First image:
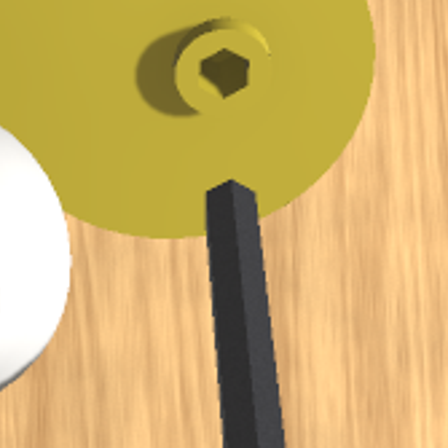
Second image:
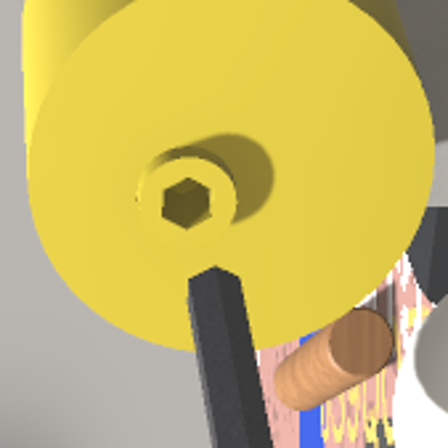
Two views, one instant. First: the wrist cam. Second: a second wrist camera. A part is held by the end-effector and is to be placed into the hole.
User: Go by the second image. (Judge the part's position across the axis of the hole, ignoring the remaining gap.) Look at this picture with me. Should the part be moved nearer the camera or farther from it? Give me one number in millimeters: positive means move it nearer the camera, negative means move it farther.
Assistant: -2 mm

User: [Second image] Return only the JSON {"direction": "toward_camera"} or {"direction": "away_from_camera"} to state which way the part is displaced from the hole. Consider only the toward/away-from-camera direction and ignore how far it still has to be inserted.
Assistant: {"direction": "toward_camera"}

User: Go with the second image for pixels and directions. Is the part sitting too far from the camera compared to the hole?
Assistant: No

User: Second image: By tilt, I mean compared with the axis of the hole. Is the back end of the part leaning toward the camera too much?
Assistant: No

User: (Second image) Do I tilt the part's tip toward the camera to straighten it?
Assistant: No.

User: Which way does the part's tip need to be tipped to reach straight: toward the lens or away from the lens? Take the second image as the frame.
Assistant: Away from the lens, by 6°.

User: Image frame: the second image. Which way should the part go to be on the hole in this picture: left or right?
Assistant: left
